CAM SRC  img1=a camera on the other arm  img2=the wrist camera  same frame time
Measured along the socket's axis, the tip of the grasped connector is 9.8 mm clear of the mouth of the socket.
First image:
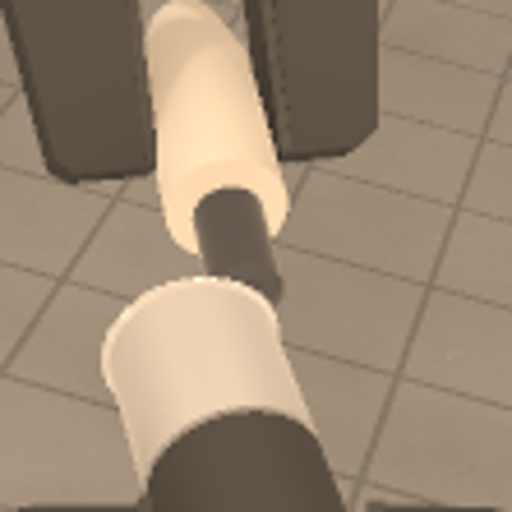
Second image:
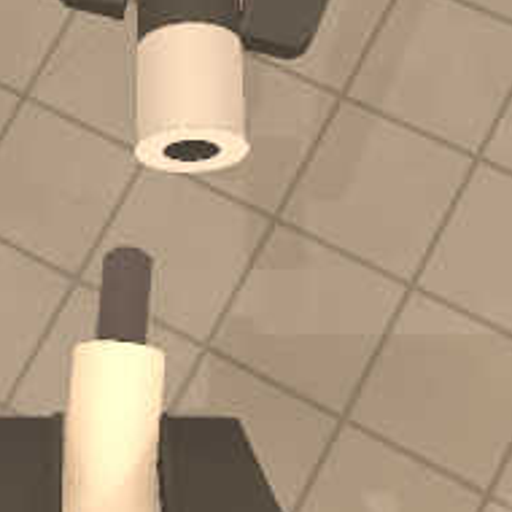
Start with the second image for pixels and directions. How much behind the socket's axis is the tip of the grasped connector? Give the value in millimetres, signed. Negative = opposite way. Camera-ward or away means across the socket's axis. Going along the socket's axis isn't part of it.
+4
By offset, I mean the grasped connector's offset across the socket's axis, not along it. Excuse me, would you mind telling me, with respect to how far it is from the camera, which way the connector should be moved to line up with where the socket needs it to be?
Nearer the camera
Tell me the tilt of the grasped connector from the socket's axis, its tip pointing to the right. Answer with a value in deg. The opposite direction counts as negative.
+5.2
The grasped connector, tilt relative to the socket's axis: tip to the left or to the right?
right
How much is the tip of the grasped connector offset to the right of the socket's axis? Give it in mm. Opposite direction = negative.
-7
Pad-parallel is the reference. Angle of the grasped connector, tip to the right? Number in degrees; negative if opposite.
+5.2
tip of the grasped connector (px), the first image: (248, 300)
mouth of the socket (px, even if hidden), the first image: (191, 349)
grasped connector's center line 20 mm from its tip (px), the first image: (210, 142)
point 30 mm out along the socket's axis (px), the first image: (106, 102)
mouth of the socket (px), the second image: (191, 150)
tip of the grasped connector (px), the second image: (128, 252)
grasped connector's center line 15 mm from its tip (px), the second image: (116, 389)
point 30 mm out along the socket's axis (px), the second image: (198, 434)
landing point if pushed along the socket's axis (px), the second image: (127, 166)
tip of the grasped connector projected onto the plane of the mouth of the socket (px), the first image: (283, 389)
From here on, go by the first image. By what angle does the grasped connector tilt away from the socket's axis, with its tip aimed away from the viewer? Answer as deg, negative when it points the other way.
-1.6
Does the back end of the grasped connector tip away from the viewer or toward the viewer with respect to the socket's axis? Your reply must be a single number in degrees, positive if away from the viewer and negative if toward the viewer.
+1.6
